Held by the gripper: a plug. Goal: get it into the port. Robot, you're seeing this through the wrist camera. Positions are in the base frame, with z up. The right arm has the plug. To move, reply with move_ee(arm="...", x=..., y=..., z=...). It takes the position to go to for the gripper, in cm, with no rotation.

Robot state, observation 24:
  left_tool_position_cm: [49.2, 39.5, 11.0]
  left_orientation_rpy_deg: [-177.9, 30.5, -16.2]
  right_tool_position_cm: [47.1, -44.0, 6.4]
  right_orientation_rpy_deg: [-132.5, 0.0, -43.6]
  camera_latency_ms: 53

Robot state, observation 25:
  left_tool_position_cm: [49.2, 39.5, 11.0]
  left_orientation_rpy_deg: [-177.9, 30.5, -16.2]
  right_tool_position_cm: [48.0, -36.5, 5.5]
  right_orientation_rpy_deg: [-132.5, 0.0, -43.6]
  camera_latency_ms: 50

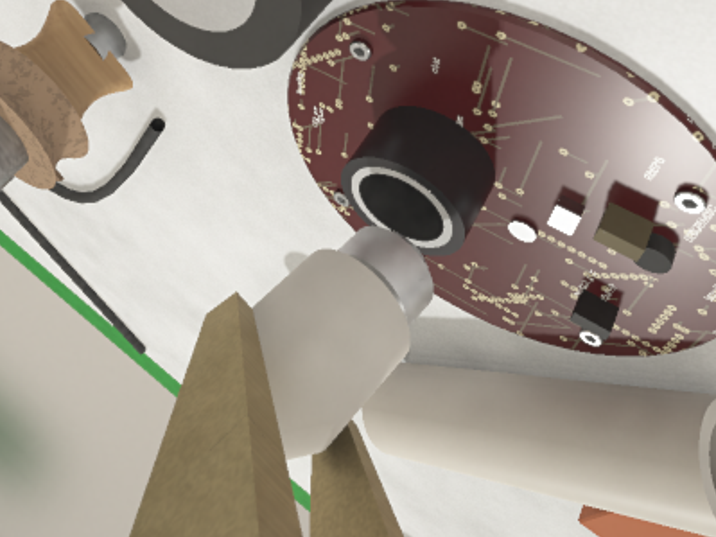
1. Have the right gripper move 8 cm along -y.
move_ee(arm="right", x=48.0, y=-44.5, z=5.5)
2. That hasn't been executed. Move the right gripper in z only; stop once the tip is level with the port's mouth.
move_ee(arm="right", x=48.0, y=-36.5, z=4.7)
